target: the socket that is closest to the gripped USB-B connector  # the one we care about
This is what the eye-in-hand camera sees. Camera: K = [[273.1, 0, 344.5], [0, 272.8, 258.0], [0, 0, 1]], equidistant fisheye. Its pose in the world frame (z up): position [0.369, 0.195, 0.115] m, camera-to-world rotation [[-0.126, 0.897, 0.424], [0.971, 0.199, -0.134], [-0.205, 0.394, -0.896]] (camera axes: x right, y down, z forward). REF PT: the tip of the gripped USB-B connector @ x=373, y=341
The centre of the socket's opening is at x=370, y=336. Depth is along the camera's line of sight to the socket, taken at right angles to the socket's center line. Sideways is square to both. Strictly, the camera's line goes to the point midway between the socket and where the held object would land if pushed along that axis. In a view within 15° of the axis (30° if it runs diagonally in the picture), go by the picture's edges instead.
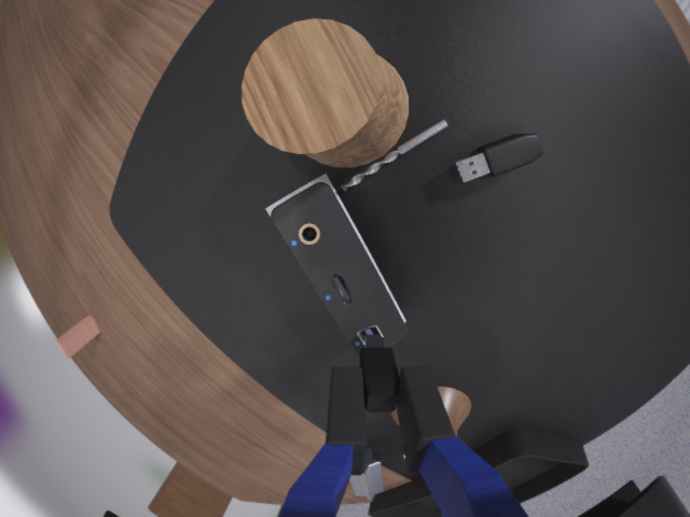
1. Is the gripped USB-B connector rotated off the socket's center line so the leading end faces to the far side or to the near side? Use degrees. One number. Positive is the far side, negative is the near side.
-1
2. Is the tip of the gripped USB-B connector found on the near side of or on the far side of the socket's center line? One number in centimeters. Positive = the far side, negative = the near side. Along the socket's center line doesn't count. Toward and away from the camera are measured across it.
0.00
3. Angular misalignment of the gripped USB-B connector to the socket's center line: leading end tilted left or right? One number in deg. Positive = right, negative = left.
8
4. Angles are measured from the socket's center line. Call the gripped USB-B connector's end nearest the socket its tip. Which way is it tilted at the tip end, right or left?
right
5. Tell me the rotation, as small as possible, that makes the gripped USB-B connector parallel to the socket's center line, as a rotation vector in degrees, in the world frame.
[-7, -5, 0]
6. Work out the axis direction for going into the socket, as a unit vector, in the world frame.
[0.22, -0.29, -0.93]
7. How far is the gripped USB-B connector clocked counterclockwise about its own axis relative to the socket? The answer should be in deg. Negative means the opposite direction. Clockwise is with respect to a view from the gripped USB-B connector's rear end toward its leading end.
-29
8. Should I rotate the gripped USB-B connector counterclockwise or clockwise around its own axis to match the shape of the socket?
counterclockwise
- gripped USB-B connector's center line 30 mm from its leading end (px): x=380, y=390
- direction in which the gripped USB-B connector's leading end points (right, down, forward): [0.01, -0.29, 0.96]
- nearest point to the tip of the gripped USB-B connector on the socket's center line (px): x=373, y=341
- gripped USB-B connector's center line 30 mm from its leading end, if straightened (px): x=391, y=385
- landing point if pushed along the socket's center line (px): x=371, y=336
